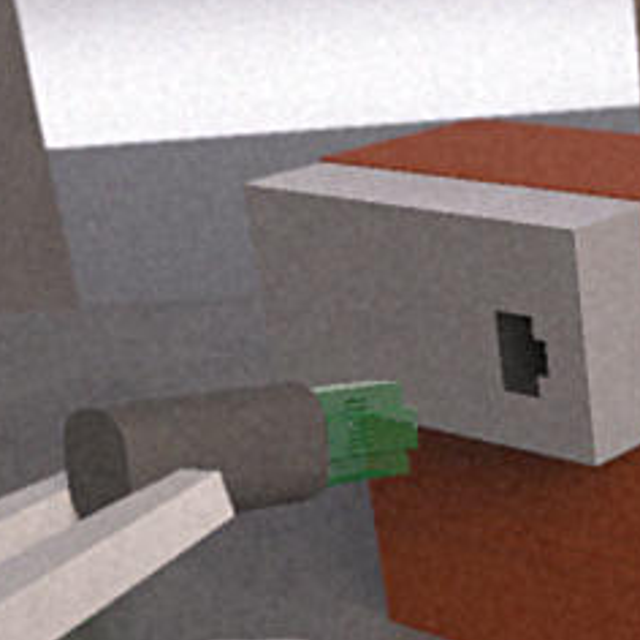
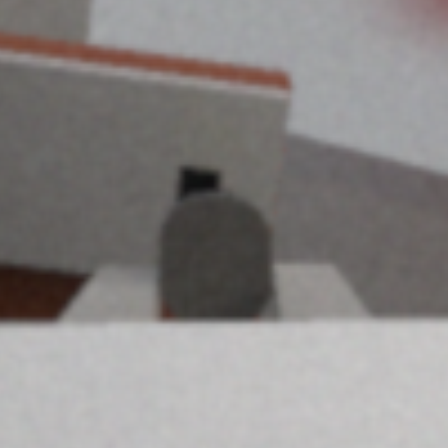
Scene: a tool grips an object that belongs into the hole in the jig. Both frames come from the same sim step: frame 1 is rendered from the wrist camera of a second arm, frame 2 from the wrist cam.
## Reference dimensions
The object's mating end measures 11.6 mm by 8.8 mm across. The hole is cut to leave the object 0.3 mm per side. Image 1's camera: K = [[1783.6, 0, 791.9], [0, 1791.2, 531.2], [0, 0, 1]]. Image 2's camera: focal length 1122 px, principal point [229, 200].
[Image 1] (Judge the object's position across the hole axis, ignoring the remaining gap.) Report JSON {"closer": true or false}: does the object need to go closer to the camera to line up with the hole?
{"closer": false}

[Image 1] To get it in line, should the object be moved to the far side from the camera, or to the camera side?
To the far side from the camera, 4.6 mm.

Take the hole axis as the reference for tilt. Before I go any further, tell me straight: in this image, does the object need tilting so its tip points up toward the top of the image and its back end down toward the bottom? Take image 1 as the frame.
Yes

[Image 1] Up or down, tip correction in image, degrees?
Up 11°

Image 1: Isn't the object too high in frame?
No

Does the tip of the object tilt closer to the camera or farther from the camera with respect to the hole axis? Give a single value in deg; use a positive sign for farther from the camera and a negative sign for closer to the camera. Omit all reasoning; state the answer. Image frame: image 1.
5

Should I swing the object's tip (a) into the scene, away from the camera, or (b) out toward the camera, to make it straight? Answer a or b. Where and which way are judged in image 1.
b

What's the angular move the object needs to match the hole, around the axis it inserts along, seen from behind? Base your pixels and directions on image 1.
8 degrees clockwise

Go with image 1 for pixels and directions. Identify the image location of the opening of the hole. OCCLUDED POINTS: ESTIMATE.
[517, 354]

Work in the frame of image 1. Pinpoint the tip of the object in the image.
[388, 426]

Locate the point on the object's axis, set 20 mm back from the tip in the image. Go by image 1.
[263, 445]

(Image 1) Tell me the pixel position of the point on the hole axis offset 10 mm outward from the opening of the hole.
[468, 374]

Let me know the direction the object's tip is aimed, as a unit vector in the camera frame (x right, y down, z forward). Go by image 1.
[0.57, -0.16, 0.81]

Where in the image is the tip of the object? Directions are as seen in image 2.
[220, 249]

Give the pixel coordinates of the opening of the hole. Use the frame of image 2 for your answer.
[196, 203]

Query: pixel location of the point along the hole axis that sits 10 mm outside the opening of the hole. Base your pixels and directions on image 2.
[193, 215]

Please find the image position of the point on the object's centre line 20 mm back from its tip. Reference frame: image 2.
[218, 255]

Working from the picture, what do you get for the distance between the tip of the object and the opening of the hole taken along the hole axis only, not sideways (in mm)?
30.0

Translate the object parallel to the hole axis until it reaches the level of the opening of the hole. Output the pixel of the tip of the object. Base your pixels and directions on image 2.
[226, 208]

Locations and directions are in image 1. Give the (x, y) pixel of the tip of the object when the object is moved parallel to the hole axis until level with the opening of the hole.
[544, 360]
